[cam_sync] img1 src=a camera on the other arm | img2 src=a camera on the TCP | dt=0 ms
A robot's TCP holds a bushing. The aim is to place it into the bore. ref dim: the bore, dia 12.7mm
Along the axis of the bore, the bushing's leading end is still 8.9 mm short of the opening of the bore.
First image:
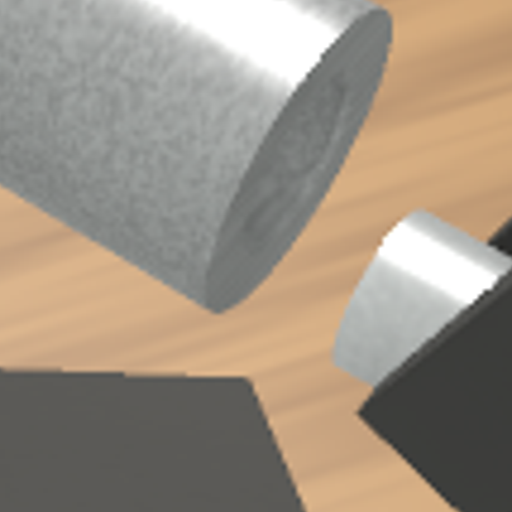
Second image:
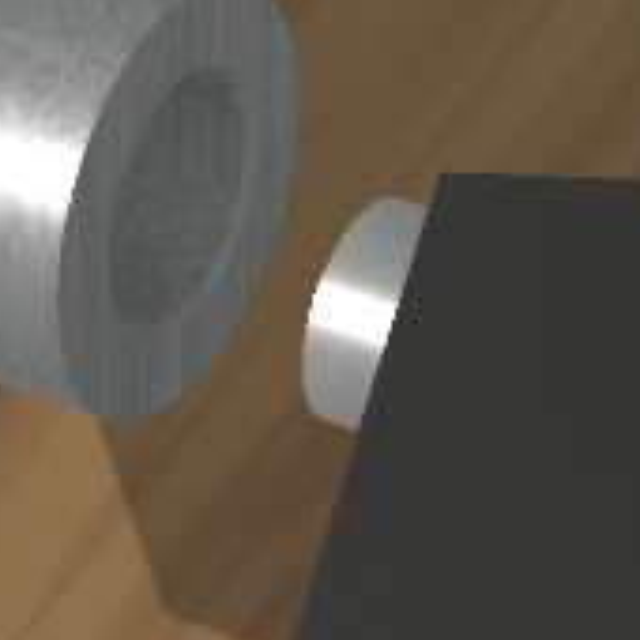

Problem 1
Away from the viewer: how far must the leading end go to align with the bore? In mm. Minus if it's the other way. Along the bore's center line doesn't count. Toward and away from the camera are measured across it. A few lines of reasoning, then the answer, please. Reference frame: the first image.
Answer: The first image: leading end at x=379, y=288, bore at x=299, y=163
The second image: leading end at x=362, y=308, bore at x=186, y=202
Let g be the gap along the axis, d the offset away from the first image's camera, and s the offset downward in the first image
s ≈ 4.2 mm
In the first image it looks 8.3 mm out along the axis: 0.97 g + 0.24 d = 8.3
In the second image it looks 2.5 mm across the axis (down is positive): -0.95 d + 0.31 s = 2.5
Solving: g = 8.9 mm, d = -1.3 mm
Answer: 1.3
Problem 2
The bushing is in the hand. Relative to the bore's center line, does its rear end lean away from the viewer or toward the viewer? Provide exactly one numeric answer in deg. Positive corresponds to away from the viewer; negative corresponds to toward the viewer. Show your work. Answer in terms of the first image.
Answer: If it were straight, the bushing would be seen about 79° from end-on
It's seen about 77° from end-on
Its rear end leans 79 - 77 = 2° toward the viewer, so its leading end points away from the viewer
Answer: -2
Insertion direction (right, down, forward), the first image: [-0.81, -0.52, 0.26]
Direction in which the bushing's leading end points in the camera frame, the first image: [-0.81, -0.50, 0.30]
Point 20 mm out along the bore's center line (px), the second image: x=567, y=316
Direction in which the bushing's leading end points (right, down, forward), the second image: [-0.88, -0.26, 0.40]
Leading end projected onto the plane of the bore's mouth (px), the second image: x=203, y=259
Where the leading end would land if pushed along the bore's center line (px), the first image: x=261, y=219
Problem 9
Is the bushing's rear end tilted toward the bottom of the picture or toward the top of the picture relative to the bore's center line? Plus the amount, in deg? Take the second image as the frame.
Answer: 1° down
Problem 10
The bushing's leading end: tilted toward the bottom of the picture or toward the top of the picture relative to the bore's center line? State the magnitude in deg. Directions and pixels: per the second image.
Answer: 1° up
